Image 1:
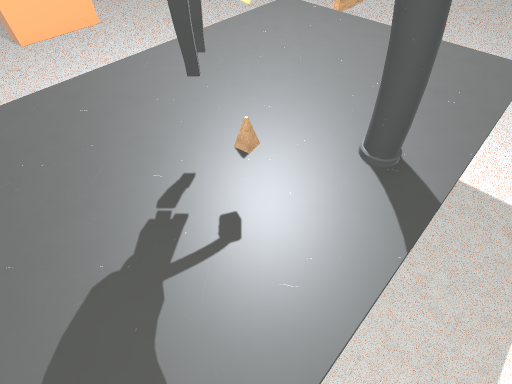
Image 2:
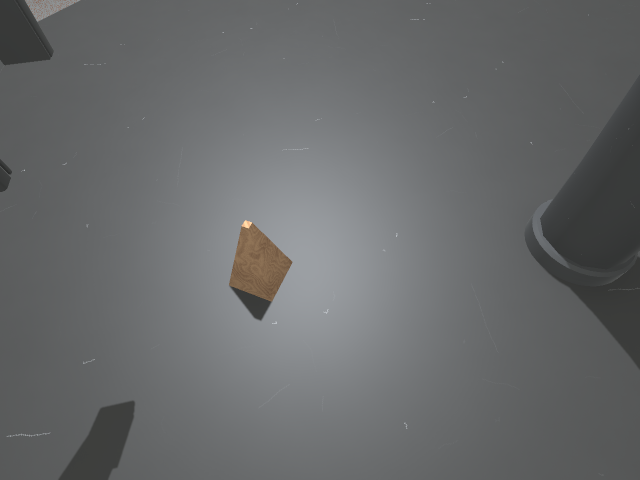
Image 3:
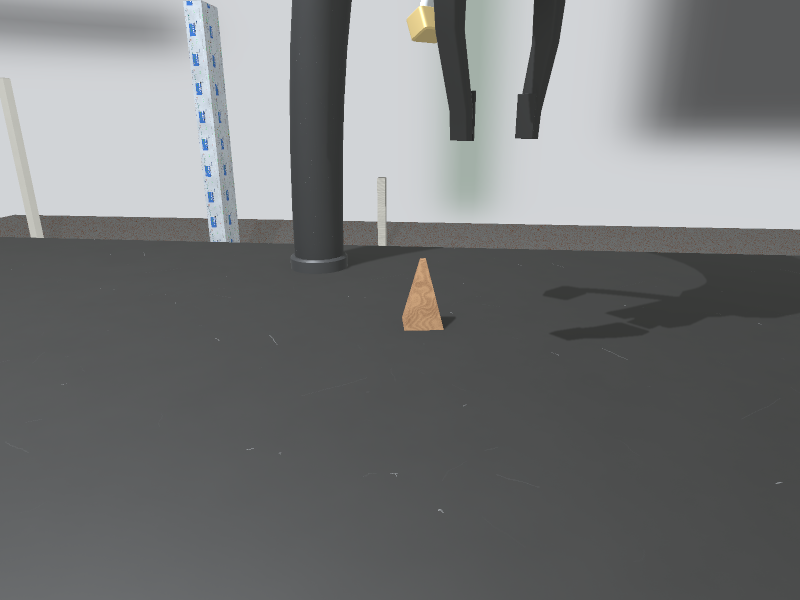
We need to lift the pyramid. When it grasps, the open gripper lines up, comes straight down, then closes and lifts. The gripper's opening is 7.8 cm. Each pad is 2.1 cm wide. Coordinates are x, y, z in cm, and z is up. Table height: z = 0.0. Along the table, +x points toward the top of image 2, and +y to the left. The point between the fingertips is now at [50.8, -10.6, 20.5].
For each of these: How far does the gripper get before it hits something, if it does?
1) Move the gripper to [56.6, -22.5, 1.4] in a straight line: All the way
